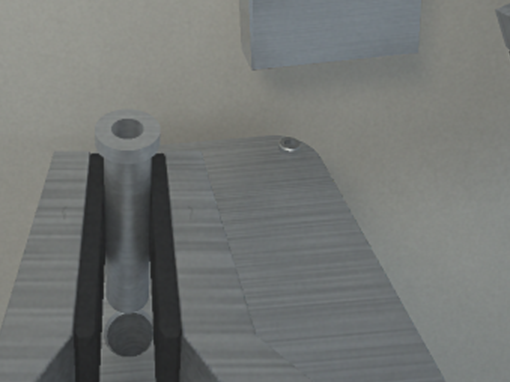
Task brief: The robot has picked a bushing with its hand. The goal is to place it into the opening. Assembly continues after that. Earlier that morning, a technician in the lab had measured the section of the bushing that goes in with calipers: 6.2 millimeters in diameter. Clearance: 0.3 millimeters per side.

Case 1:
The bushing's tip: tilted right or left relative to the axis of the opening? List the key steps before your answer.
Tip at (127, 293)
20 mm back along its center line: (127, 180)
If it were straight, that would be at (114, 177)
The difference has a component of 12.4 px right
At about 7.51 px/mm, that's 12.4 / 7.51 = 1.7 mm
Its back end leans asin(1.7 / 20) = 5° that way, so its tip points left
So: left

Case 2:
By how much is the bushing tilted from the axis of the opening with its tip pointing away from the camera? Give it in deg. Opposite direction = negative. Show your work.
Tip at (127, 293)
20 mm back along its center line: (127, 180)
If it were straight, that would be at (114, 177)
The difference has a component of 5.1 px towards the camera
At about 5.06 px/mm, that's 5.1 / 5.06 = 1.0 mm
Its back end leans asin(1.0 / 20) = 3° that way, so its tip points away from the camera
So: 3

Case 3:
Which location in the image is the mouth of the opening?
(129, 331)

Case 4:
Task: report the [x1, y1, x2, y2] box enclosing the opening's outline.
[106, 310, 152, 354]

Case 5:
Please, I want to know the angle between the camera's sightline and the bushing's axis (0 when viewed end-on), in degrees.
39°

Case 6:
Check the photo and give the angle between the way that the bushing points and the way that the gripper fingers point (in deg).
90°

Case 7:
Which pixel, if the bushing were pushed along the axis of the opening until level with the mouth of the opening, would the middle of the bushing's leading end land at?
(131, 331)

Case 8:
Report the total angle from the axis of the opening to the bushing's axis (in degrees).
6°
